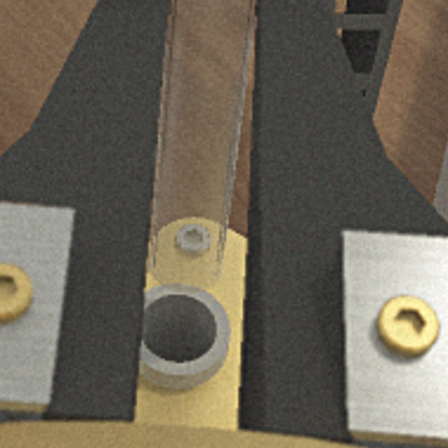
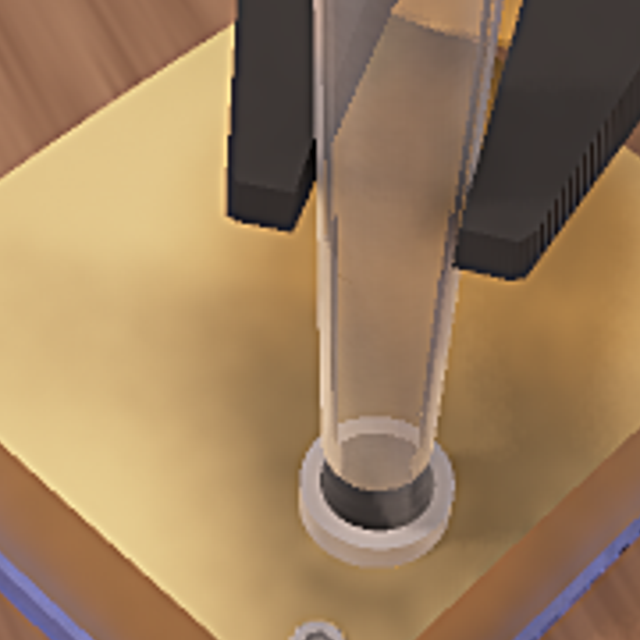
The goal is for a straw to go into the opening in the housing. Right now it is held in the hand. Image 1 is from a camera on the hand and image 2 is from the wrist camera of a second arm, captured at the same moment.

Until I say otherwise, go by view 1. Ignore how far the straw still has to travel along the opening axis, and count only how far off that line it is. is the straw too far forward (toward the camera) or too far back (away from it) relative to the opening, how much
too far back, 2.7 mm
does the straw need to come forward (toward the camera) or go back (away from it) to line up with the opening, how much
forward, 2.7 mm
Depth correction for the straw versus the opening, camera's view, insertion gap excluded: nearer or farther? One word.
nearer
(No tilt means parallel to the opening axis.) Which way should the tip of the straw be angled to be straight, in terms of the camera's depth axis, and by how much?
Away from the camera, 10°
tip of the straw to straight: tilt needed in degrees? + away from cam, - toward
+10°
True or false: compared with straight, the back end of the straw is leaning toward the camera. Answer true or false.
false
